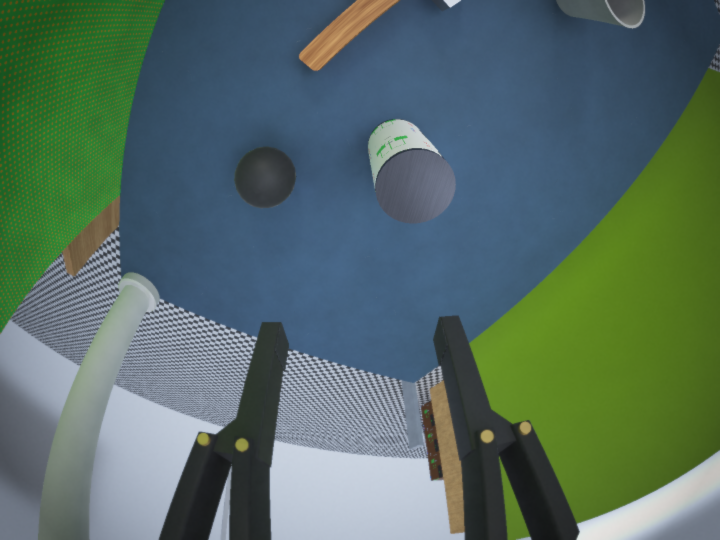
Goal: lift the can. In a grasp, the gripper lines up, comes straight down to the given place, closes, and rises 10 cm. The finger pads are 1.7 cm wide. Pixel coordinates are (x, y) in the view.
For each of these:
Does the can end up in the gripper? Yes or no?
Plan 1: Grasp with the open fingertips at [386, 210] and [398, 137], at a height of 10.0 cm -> Yes
